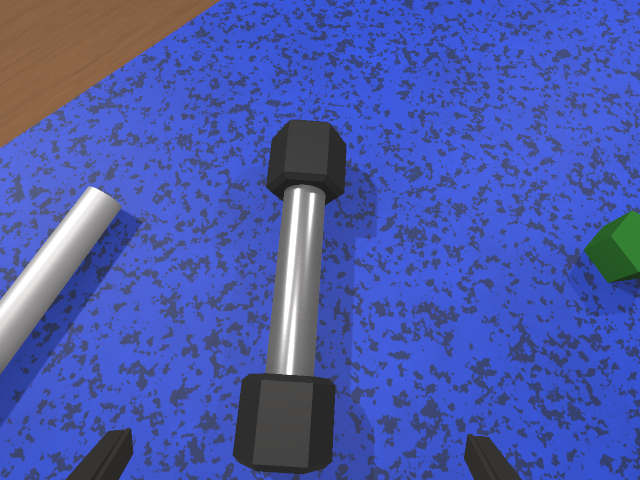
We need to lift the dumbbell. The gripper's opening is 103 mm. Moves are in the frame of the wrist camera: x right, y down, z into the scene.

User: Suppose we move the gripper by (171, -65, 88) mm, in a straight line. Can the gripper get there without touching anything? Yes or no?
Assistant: Yes

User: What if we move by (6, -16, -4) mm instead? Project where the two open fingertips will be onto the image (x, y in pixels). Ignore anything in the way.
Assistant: (147, 391) and (489, 398)

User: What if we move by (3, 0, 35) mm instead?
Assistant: (182, 396) and (441, 401)

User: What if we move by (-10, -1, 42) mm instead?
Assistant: (156, 386) and (405, 391)

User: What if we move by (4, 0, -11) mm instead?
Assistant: (128, 459) and (491, 464)

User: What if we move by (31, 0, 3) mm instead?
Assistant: (237, 436) and (560, 441)

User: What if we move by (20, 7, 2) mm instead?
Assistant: (200, 458) and (526, 463)
